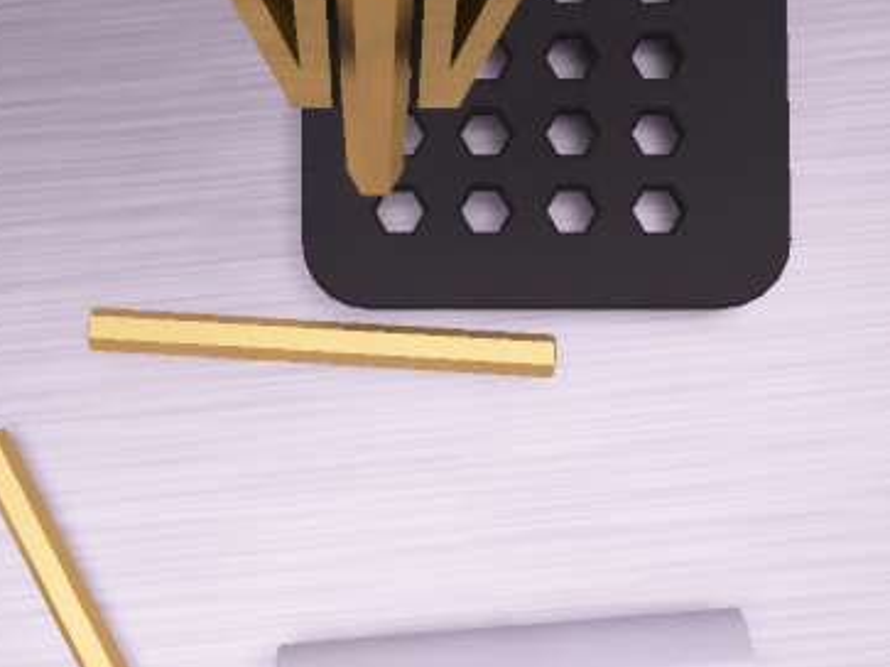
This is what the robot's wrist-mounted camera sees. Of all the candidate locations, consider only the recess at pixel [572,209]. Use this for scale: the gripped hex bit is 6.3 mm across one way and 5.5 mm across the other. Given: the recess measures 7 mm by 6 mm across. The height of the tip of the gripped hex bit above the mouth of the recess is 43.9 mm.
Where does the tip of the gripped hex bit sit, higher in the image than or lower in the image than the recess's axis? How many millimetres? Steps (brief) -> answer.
Leading end at (375,171), recess at (572,209)
Gap along the axis ≈ 43.9 mm
Pushed straight in, it lands at (377,243)
Its miss has a component of 33.2 px down in the image
Scale that way ≈ 6.96 px/mm
Offset = 33.2 / 6.96 = 4.8 mm
Answer: Lower, 4.8 mm

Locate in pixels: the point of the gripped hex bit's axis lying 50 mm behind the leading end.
(375,32)

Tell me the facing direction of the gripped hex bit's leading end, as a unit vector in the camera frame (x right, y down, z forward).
[0.00, 0.07, 1.00]

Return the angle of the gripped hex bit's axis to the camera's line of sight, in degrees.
13°

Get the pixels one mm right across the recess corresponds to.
7.0

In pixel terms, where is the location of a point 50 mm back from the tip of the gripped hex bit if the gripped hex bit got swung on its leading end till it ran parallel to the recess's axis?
(370,34)

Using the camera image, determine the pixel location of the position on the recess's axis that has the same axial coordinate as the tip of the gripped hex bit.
(616,130)
